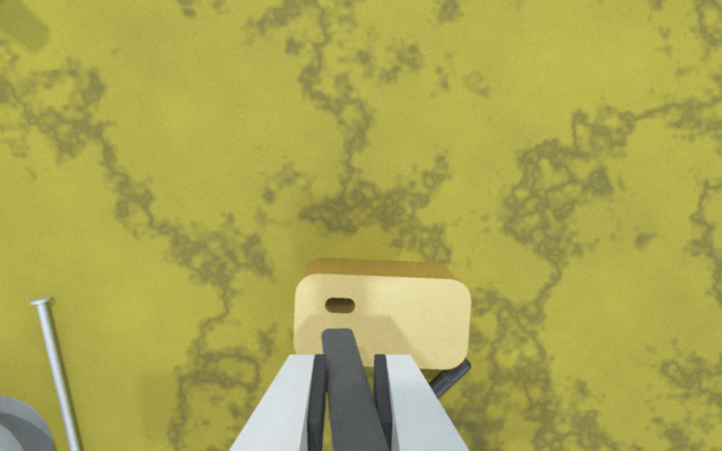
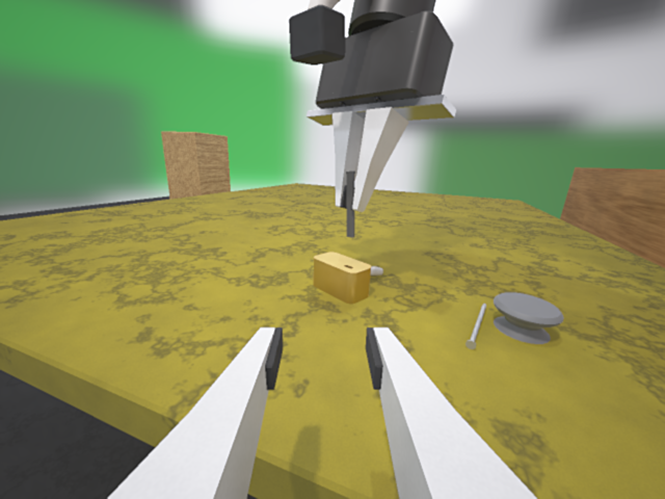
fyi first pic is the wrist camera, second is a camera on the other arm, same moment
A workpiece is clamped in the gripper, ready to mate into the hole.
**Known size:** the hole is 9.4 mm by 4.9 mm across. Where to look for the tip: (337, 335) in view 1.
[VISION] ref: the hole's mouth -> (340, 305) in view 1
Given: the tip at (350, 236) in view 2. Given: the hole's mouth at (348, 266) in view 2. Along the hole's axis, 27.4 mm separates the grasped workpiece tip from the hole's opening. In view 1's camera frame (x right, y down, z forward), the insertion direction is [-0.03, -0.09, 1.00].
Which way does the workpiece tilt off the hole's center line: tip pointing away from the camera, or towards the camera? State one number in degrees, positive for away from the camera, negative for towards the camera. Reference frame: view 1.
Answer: -1

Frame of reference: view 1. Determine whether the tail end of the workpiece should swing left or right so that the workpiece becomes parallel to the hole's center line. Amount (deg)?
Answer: Left, 6°

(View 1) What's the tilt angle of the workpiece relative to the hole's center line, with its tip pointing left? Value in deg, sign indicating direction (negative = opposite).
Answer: 6

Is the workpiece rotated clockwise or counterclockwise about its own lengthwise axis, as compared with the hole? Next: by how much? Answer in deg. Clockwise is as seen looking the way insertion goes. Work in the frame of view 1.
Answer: Counterclockwise, 2°

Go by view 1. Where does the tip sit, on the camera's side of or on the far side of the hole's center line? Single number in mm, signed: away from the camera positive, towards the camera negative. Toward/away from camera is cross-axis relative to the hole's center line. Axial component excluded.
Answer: 0.2
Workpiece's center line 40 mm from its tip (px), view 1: (353, 416)
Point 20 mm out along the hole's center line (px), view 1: (338, 325)
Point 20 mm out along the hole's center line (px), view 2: (349, 245)
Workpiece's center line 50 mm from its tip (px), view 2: (350, 176)
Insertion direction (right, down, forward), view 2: [-0.04, 0.95, 0.30]
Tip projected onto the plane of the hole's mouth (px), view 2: (348, 266)
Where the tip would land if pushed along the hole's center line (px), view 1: (340, 306)
